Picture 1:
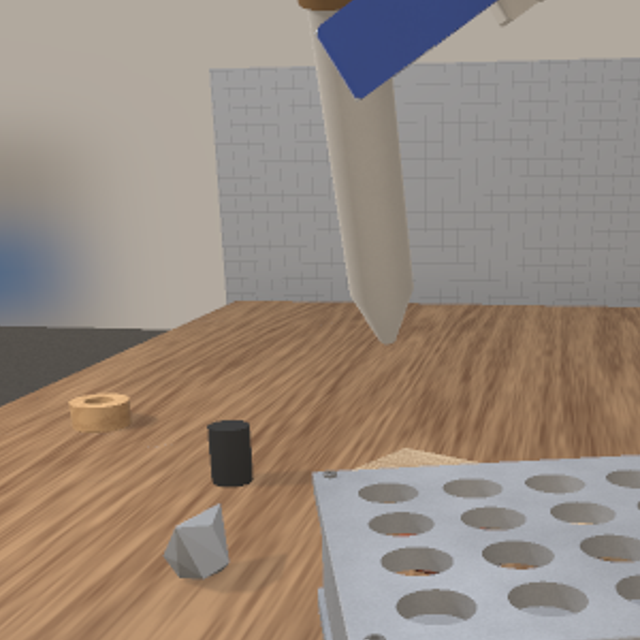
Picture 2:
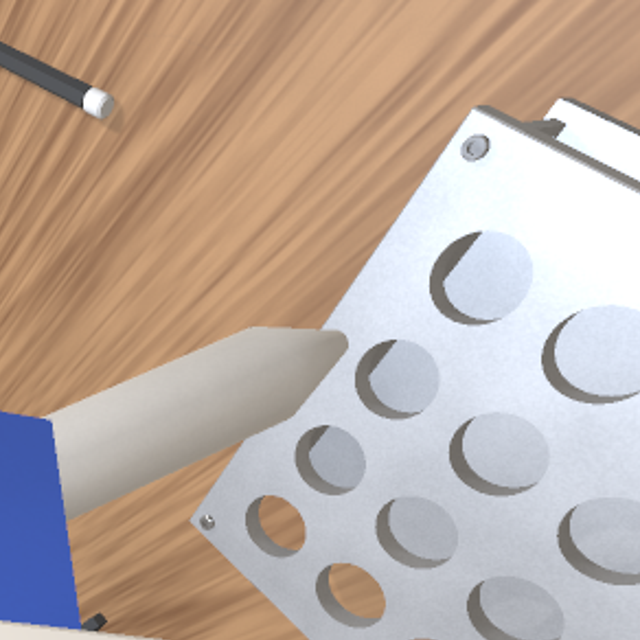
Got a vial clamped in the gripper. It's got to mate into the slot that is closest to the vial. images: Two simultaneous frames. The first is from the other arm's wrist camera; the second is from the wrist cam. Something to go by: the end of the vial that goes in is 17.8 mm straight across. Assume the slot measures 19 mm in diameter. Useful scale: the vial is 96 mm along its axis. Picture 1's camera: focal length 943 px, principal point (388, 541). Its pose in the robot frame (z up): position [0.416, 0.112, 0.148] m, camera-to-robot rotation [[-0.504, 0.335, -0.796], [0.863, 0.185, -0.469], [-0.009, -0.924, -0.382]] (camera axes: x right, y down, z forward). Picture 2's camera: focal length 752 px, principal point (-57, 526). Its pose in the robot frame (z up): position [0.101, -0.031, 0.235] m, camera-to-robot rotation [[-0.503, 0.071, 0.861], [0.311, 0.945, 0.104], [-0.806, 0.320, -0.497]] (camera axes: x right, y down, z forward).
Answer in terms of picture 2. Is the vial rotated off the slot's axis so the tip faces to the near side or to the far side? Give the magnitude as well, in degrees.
20° to the near side
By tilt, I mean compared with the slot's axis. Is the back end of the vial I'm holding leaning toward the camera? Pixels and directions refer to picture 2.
No.
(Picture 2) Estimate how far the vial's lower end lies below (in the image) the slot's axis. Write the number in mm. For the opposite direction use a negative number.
2.4
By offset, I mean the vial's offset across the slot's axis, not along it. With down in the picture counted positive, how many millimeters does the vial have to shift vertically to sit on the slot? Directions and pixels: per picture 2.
-2.4 mm
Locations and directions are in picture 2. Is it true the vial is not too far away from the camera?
No
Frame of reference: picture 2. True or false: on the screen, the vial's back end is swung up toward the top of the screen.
False
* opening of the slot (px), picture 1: (388, 492)
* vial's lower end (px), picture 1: (388, 340)
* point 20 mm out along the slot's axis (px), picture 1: (387, 430)
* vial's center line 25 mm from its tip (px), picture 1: (377, 259)
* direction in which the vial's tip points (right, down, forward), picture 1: [0.11, 0.73, 0.67]
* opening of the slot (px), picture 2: (478, 279)
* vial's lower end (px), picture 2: (338, 342)
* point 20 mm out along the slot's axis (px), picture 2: (432, 295)
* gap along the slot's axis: 48.3 mm
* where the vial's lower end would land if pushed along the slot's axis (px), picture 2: (461, 297)
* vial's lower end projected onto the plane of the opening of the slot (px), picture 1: (389, 497)
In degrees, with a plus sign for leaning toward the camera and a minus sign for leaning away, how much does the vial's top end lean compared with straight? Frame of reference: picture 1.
+20°
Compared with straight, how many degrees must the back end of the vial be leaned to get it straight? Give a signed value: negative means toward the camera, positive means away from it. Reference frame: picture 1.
+20°
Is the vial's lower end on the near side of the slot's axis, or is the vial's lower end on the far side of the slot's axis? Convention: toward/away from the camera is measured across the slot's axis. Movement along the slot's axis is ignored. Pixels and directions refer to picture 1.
near side
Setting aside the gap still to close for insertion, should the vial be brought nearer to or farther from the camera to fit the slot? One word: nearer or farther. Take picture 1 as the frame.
farther
